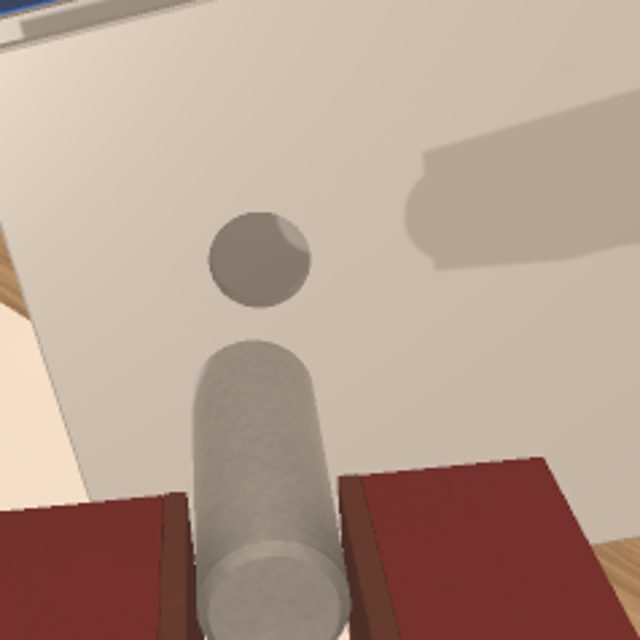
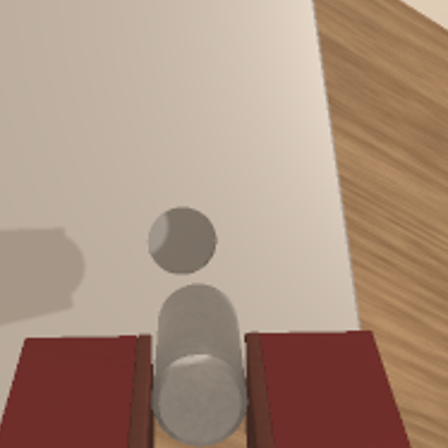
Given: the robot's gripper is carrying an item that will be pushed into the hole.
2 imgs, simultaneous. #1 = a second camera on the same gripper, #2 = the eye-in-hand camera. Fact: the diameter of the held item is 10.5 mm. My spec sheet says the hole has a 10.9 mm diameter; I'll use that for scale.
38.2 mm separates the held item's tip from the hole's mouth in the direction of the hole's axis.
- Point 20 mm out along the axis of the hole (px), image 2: [190, 267]
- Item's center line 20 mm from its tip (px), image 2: [198, 364]
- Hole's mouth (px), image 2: [182, 241]
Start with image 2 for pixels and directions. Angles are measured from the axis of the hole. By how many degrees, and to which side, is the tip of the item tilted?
4° to the right
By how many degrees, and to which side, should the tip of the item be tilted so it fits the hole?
4° to the left
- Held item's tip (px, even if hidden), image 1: [252, 393]
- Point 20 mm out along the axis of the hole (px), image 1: [256, 339]
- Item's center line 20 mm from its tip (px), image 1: [263, 508]
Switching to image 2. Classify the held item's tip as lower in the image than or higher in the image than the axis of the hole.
Lower
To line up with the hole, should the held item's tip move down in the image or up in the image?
Up
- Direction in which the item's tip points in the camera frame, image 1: [-0.01, -0.52, 0.85]
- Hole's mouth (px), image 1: [259, 260]
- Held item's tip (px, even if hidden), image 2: [198, 321]
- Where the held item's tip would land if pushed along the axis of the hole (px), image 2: [181, 261]
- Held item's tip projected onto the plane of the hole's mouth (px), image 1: [258, 231]
